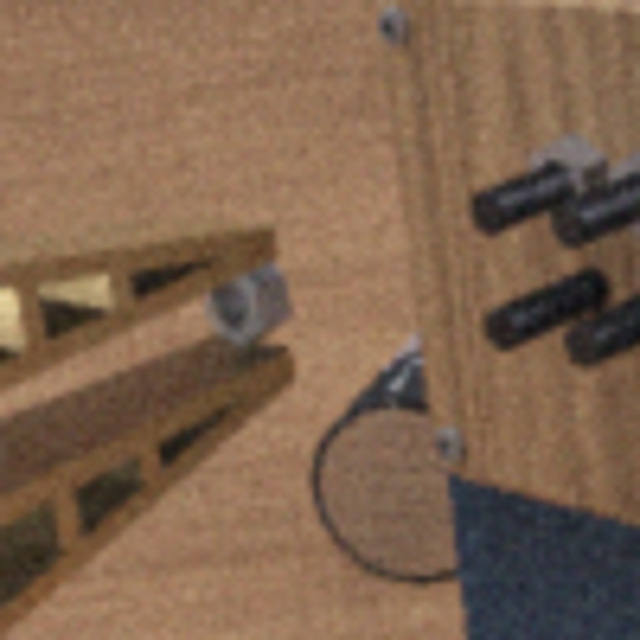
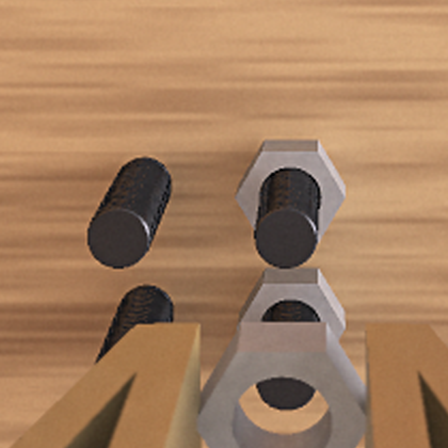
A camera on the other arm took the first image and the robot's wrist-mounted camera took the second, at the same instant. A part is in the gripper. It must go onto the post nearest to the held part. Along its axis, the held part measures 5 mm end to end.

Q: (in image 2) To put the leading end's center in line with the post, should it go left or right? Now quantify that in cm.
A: left, 0.1 cm

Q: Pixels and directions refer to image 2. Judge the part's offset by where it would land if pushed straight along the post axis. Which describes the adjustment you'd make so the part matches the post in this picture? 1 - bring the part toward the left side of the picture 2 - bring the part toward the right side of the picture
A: 1

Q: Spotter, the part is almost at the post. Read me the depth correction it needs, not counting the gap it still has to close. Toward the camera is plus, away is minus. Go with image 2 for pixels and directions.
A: -1 mm

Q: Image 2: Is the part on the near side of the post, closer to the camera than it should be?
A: Yes
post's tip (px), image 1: [484, 213]
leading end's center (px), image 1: [262, 289]
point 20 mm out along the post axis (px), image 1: [369, 260]
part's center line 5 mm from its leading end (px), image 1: [230, 302]
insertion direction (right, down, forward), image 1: [0.80, -0.33, 0.50]
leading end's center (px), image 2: [284, 389]
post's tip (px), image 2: [285, 238]
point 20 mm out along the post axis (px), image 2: [277, 319]
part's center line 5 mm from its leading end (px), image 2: [282, 423]
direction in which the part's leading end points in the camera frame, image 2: [0.00, -0.16, 0.99]
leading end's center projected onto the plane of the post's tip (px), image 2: [297, 226]
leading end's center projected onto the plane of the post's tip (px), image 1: [477, 204]
